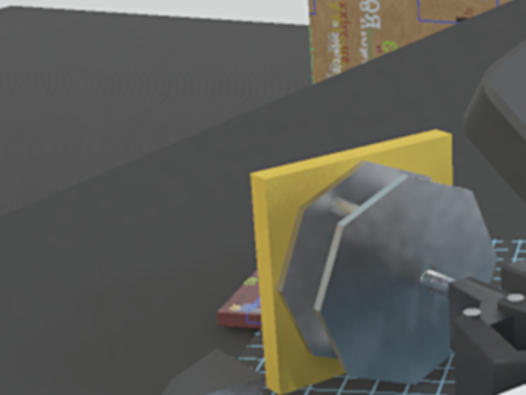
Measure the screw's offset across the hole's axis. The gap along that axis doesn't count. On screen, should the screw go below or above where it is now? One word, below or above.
above
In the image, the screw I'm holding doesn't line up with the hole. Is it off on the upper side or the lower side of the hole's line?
lower
